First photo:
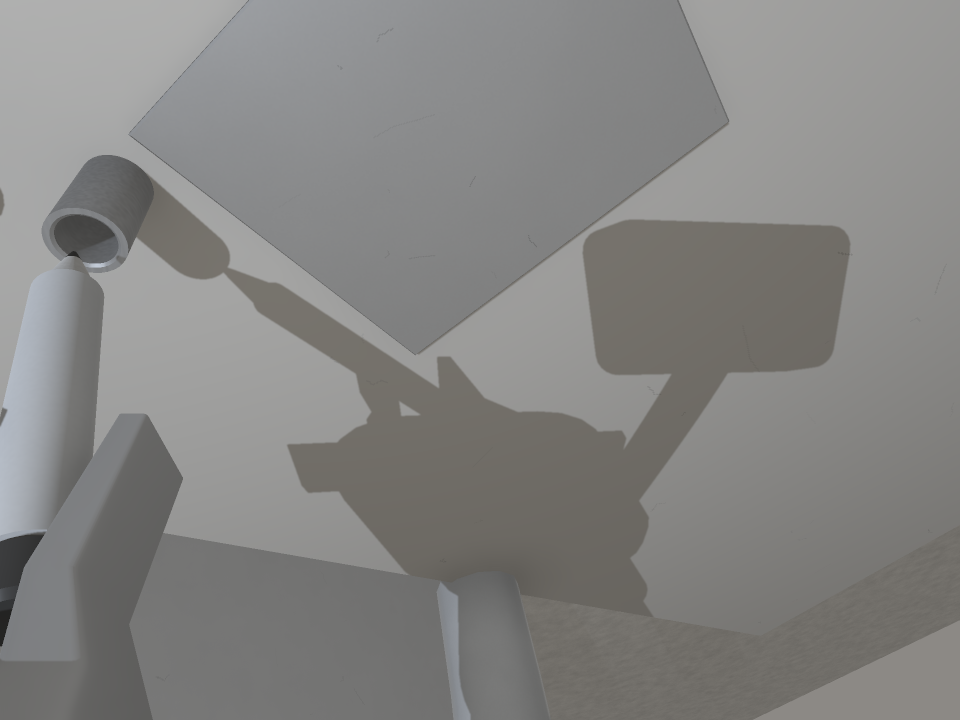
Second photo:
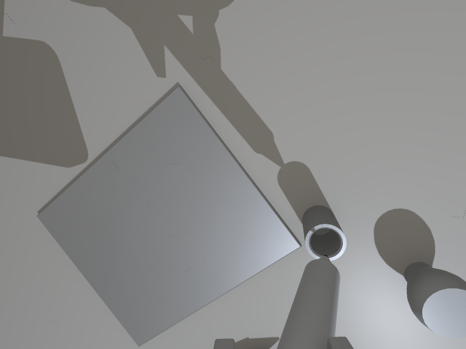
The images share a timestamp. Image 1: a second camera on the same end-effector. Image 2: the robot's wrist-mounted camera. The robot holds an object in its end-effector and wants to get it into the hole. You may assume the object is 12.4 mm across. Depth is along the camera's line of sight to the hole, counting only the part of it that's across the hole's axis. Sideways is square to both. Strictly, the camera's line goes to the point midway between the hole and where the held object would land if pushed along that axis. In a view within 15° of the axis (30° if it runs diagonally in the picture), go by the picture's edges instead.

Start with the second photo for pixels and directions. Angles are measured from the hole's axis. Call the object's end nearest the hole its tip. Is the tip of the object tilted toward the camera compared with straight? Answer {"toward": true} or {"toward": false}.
{"toward": false}
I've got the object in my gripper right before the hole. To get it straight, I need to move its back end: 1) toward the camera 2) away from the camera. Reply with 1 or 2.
2
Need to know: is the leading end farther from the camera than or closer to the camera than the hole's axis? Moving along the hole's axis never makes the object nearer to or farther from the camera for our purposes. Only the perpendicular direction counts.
farther
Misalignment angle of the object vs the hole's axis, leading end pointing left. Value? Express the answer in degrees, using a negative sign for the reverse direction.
-11
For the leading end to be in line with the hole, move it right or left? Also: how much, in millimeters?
right, 1.4 mm
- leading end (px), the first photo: (74, 253)
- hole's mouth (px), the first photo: (86, 241)
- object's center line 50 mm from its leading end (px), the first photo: (51, 406)
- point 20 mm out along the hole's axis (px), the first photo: (58, 290)
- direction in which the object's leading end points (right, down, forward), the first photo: [-0.40, -0.63, 0.67]
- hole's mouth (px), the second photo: (325, 242)
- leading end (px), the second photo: (325, 256)
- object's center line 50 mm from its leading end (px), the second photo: (307, 339)
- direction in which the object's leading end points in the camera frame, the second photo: [0.39, -0.15, 0.91]
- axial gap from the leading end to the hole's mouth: 8.8 mm
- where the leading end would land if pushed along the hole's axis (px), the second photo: (323, 247)
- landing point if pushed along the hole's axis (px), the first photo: (85, 233)
